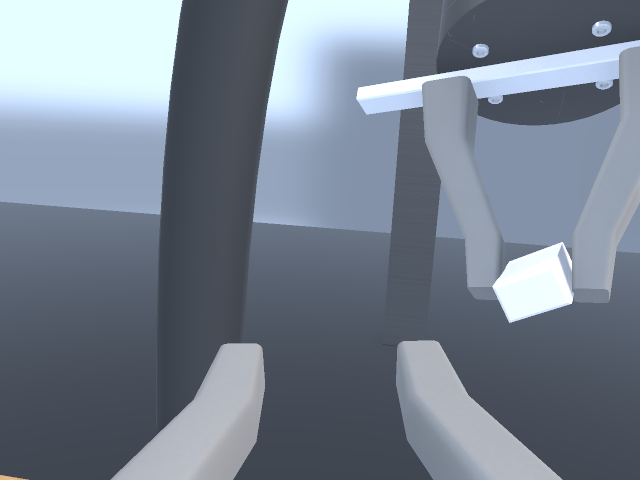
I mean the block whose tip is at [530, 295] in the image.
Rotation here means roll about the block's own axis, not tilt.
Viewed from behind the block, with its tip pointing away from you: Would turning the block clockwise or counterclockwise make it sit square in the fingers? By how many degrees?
Counterclockwise, 21°
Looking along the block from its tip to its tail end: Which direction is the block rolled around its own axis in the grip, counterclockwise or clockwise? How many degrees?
Counterclockwise, 21°
